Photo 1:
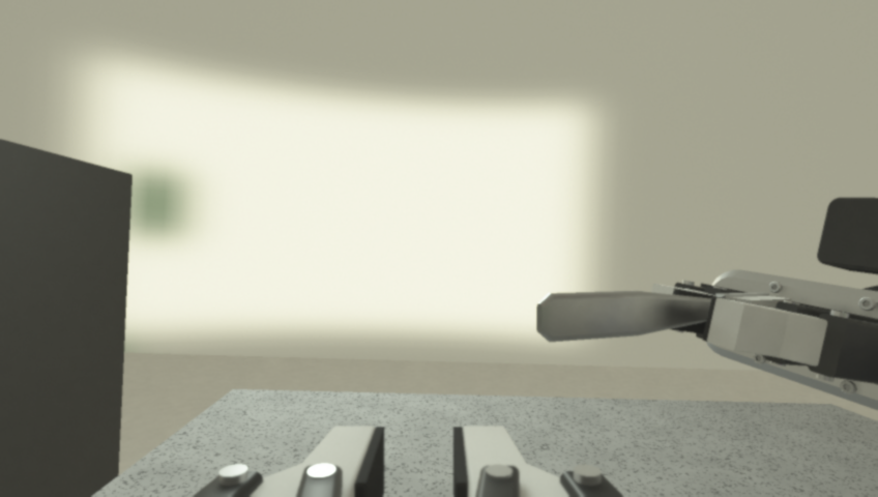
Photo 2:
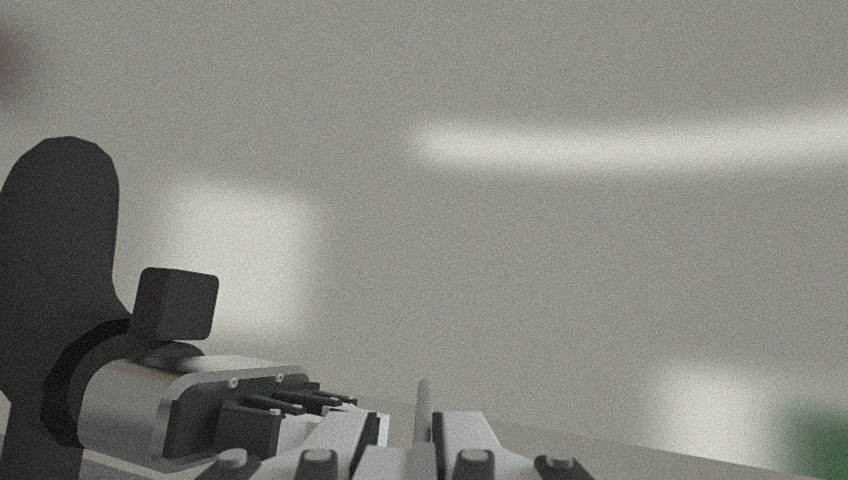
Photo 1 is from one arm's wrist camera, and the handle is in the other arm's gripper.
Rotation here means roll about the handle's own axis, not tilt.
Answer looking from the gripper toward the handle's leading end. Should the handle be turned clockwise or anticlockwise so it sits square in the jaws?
Anticlockwise
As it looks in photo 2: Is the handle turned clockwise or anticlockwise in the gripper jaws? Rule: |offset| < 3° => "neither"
Clockwise
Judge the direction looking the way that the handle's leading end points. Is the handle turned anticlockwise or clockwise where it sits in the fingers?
Clockwise
